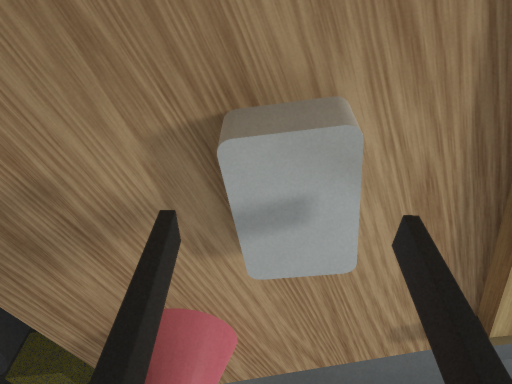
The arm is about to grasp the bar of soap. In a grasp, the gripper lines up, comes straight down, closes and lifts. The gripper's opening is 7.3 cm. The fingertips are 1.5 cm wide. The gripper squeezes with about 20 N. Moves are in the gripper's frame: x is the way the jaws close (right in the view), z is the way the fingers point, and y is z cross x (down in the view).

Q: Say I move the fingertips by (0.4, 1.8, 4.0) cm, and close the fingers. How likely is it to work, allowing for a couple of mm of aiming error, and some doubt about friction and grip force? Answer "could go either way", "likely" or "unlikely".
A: likely

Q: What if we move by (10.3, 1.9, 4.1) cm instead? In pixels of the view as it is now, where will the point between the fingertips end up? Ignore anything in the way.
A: (503, 199)

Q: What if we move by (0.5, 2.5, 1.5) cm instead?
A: (293, 245)
